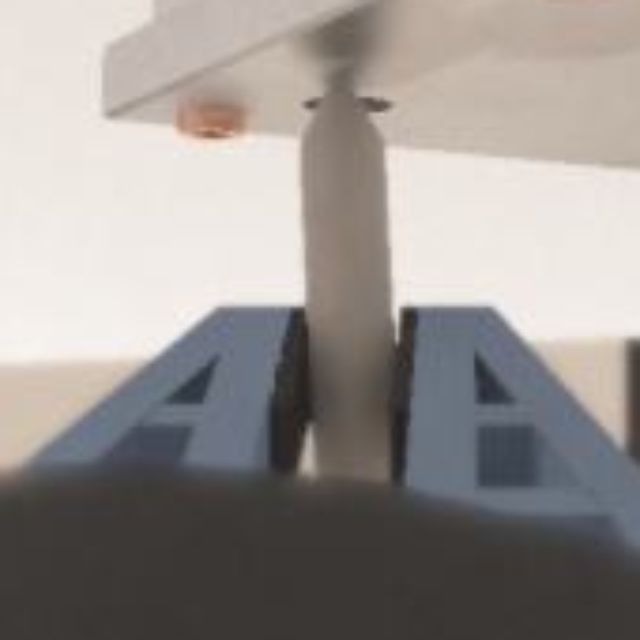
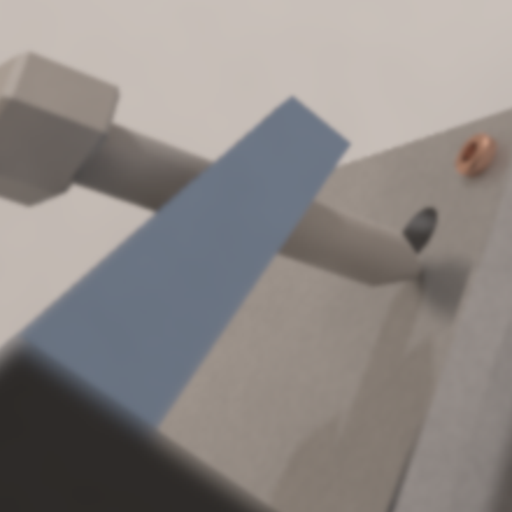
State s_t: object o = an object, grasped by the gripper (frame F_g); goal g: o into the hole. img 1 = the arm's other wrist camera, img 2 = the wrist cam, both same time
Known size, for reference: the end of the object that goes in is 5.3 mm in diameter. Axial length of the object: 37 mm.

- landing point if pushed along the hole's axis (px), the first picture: [339, 89]

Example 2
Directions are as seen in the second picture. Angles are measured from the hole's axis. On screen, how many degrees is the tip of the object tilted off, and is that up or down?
2.4°, up

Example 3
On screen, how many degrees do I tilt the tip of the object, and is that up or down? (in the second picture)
2.4°, down
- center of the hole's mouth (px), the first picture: [347, 105]
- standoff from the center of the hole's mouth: 0.2 mm
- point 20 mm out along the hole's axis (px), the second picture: [218, 147]

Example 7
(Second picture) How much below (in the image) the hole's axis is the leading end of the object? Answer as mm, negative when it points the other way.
3.0

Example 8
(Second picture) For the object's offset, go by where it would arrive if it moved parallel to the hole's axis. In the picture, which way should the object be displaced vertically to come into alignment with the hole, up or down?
Up
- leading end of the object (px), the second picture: [416, 270]
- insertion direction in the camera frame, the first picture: [0.00, -0.99, 0.15]

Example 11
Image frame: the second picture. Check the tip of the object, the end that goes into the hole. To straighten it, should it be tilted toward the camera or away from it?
Away from it

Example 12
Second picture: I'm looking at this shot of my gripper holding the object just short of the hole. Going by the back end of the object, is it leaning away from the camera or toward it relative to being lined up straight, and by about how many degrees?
Away from the camera, 2.1°
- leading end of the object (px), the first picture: [339, 92]

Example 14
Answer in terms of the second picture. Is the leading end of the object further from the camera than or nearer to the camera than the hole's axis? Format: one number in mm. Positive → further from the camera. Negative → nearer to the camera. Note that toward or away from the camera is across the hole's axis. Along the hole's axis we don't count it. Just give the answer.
-4.1

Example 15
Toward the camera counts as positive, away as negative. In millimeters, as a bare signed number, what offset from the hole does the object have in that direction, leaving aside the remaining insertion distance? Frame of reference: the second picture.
4.1
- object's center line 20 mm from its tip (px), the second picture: [202, 192]
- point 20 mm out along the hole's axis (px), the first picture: [345, 420]
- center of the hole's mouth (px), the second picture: [416, 234]
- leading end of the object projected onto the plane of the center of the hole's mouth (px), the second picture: [418, 271]

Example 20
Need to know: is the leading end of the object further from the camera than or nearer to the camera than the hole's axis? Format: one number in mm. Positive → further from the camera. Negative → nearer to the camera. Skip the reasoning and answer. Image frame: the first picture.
-5.0

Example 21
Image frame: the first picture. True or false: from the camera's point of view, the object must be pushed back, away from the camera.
True
